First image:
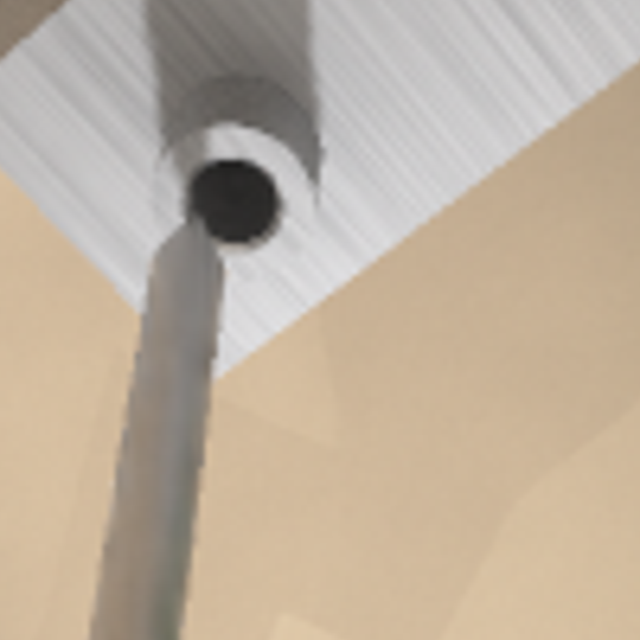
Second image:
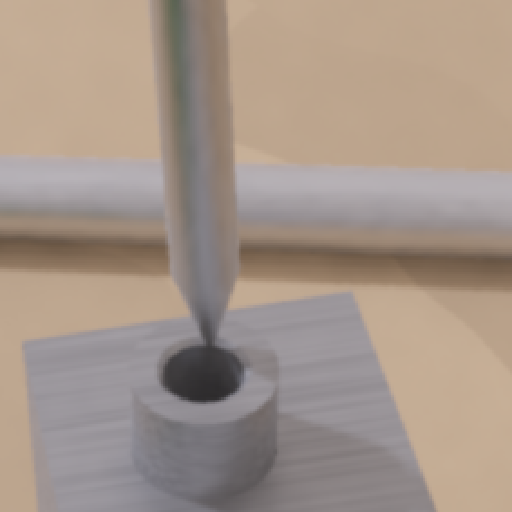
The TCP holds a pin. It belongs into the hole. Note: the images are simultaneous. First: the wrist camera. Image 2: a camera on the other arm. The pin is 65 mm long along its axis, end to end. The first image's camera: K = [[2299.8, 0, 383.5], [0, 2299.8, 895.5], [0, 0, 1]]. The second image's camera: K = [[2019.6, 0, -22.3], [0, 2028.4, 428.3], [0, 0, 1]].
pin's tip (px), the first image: (195, 216)
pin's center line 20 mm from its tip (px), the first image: (171, 386)
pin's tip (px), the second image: (210, 342)
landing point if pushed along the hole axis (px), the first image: (196, 215)
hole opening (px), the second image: (203, 369)
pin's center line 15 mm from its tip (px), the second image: (198, 175)

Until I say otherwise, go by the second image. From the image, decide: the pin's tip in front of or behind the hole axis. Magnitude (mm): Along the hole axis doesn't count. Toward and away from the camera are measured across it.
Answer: 2 mm behind

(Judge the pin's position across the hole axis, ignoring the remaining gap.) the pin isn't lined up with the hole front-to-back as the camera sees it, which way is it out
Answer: back, away from the camera
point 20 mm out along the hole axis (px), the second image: (203, 139)
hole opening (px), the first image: (232, 205)

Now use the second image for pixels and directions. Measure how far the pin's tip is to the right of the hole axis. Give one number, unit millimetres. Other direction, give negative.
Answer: 0
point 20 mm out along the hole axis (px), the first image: (202, 361)
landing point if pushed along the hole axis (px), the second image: (210, 344)
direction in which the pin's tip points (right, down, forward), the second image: [0.13, 0.68, 0.72]

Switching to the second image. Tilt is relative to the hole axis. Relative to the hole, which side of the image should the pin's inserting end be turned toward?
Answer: Left

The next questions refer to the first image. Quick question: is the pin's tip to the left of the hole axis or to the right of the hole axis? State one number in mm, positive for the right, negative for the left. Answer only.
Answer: -2

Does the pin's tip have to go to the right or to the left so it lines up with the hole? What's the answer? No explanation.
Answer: right

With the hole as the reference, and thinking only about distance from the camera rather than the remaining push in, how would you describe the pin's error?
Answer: Further from the camera than the target

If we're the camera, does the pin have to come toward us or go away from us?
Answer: toward us
